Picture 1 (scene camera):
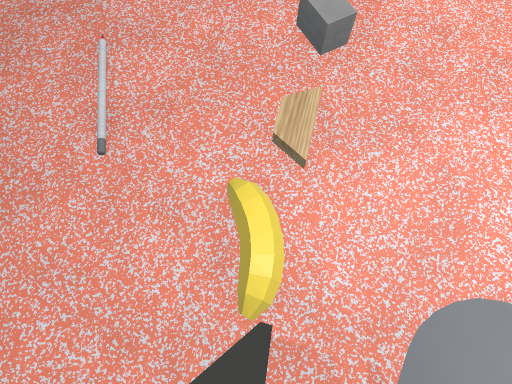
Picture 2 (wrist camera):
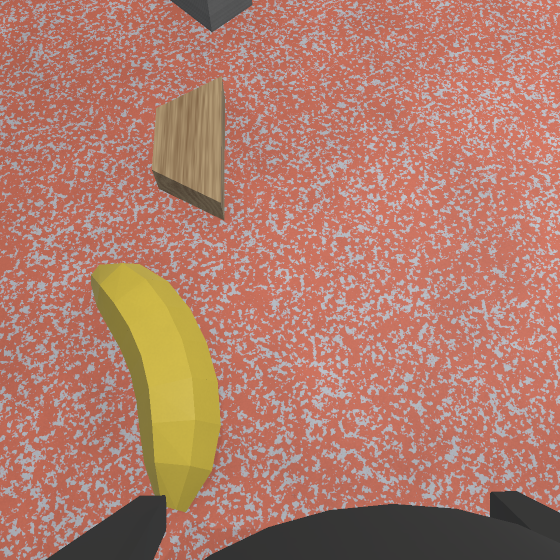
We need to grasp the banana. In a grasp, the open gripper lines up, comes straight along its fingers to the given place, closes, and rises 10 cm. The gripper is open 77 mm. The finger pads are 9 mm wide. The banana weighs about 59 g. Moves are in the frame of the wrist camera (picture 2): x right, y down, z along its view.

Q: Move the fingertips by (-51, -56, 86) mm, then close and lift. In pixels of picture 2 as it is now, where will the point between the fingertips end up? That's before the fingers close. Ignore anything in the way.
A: (179, 275)

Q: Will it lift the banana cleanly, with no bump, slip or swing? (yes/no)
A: no
